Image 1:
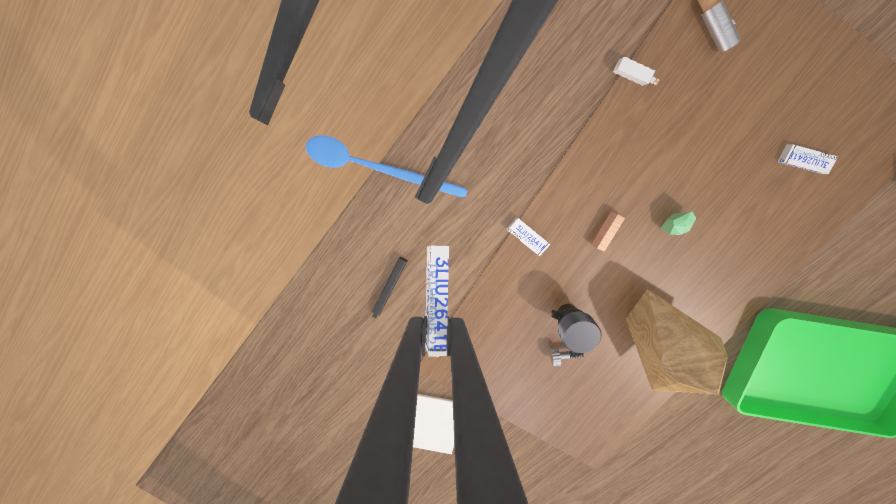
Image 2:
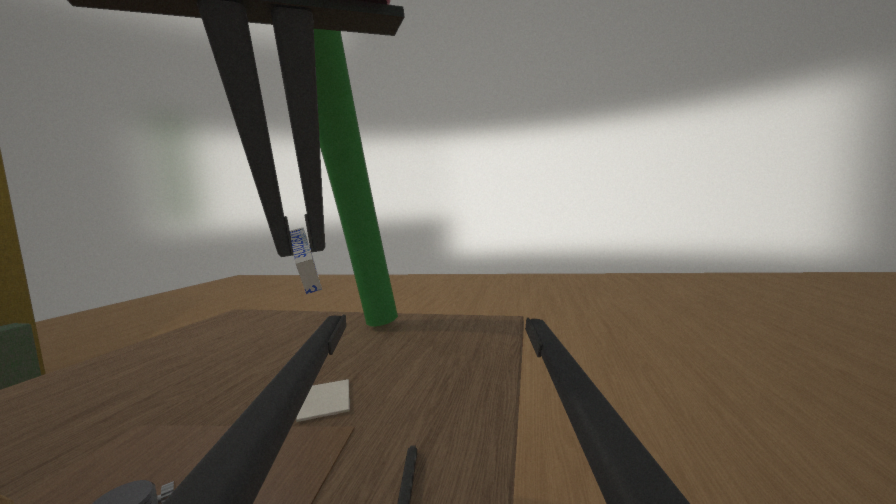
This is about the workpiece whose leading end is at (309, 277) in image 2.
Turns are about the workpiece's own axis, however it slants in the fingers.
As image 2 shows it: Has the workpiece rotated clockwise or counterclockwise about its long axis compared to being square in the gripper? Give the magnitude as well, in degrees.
Counterclockwise, 7 degrees
